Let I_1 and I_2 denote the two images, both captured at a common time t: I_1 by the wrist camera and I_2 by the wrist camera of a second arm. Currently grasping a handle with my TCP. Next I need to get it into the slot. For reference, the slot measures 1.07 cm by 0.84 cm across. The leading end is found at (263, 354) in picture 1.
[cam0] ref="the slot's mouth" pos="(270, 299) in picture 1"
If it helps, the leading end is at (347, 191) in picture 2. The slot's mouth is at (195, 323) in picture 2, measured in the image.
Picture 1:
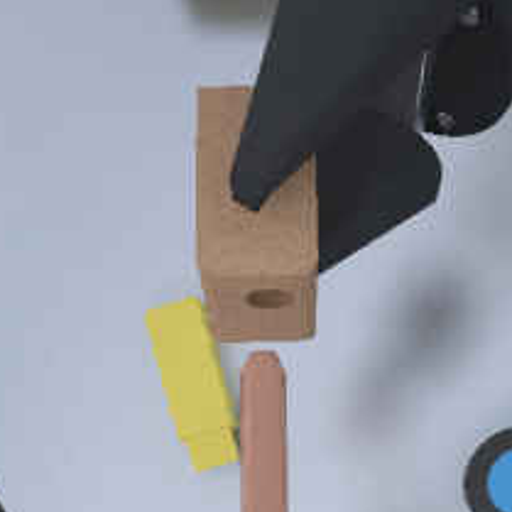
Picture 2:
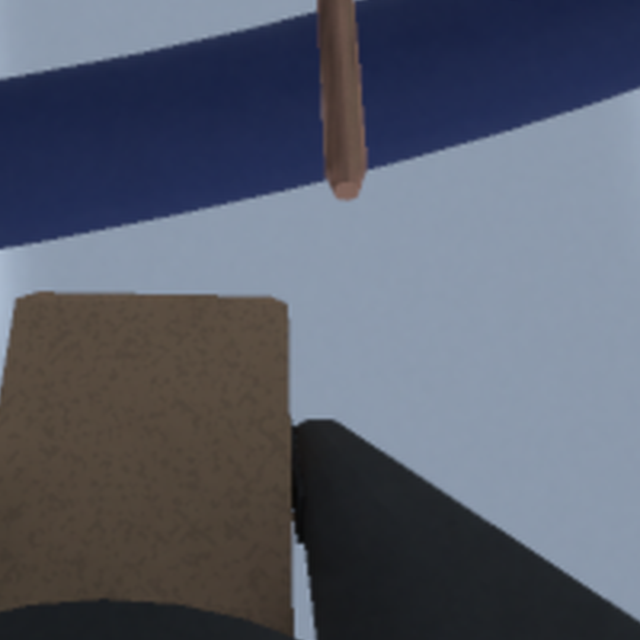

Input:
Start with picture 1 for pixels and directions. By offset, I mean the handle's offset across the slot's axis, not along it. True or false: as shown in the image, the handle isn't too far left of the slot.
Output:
False
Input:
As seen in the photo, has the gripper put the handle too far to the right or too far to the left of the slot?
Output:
It has put it too far to the left.
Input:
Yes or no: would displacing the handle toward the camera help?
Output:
No
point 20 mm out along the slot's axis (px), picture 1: (271, 386)
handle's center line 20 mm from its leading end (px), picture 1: (264, 457)
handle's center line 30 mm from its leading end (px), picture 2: (338, 44)
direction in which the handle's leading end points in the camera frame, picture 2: [-0.04, 0.76, -0.65]
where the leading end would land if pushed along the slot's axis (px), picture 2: (355, 328)
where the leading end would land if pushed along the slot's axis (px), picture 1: (261, 242)
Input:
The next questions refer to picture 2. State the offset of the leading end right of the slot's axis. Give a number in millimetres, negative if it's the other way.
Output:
+22.1
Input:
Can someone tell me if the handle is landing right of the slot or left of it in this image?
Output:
It's landing right of it.
